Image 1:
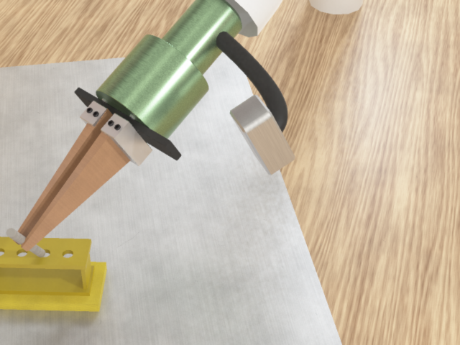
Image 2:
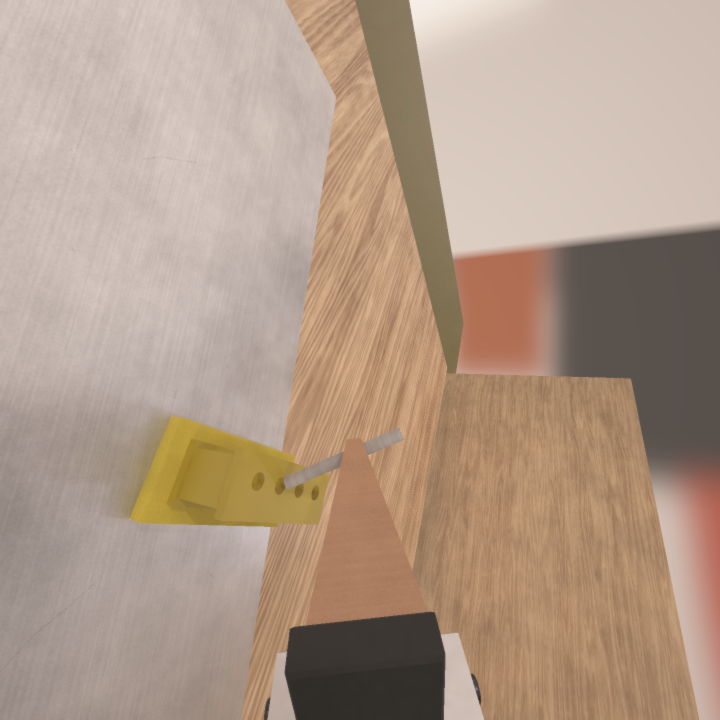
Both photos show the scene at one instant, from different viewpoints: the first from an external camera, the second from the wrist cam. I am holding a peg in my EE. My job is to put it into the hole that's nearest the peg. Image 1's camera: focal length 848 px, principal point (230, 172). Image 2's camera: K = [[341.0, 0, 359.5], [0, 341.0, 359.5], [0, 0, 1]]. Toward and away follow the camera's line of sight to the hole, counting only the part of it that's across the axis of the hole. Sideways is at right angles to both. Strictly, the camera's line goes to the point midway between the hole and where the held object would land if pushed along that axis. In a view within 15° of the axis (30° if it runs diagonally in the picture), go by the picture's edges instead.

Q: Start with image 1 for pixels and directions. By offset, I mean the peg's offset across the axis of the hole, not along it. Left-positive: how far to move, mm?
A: -3 mm

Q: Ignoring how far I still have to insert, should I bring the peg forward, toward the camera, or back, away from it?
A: I should bring it back.

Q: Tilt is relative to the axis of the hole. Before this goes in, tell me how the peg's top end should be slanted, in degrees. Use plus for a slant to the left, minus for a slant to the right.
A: -17°

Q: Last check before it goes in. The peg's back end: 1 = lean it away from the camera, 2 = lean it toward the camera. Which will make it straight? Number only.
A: 1

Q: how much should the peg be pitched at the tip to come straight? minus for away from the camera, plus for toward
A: +29°
